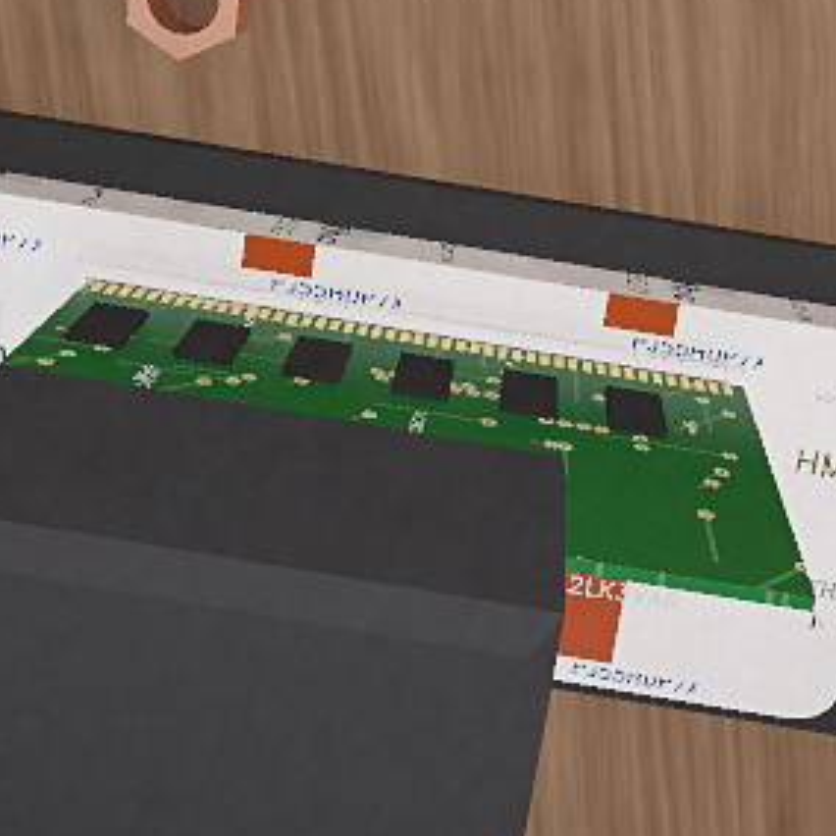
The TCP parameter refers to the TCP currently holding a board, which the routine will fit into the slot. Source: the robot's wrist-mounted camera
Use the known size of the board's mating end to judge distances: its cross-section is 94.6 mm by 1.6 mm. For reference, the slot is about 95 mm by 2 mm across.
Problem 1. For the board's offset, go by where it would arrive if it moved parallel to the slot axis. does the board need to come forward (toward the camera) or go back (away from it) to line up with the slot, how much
back, 1.9 mm
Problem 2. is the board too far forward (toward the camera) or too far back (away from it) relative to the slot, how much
too far forward, 1.9 mm
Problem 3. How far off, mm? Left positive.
-1.3 mm
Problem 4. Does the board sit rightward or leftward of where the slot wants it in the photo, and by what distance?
Rightward, 1.3 mm
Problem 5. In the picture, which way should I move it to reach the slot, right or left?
left
